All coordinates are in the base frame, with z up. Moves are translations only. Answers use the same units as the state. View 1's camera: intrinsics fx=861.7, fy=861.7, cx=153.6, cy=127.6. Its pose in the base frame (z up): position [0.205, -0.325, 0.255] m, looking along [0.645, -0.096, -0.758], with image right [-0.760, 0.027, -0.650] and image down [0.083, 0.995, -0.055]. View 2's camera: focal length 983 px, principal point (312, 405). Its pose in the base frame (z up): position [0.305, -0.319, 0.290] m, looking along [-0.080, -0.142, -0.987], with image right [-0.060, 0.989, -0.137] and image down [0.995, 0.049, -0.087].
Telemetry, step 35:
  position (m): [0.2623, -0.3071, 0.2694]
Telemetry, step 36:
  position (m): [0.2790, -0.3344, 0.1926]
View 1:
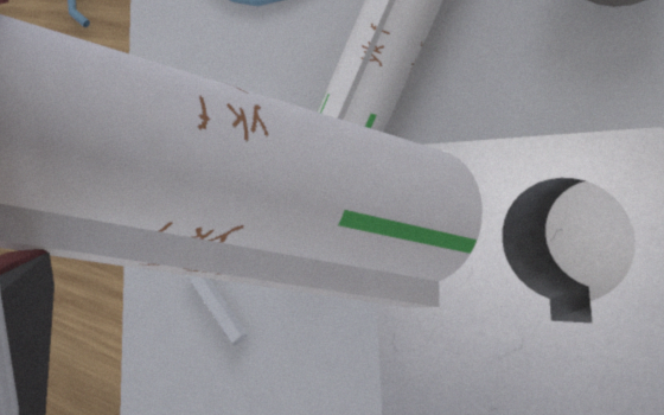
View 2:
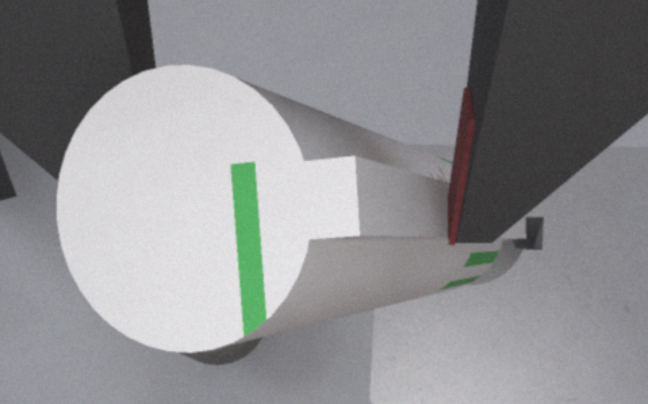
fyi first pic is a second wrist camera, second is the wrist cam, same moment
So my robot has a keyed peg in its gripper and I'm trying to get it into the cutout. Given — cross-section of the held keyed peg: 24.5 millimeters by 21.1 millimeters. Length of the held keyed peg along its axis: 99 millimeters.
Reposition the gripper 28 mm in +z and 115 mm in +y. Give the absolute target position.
[0.2790, -0.2194, 0.2206]
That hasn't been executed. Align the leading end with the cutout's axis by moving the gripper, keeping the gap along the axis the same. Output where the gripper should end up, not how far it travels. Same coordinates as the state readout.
[0.2692, -0.3291, 0.1926]
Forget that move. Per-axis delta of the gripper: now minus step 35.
[0.0167, -0.0273, -0.0768]
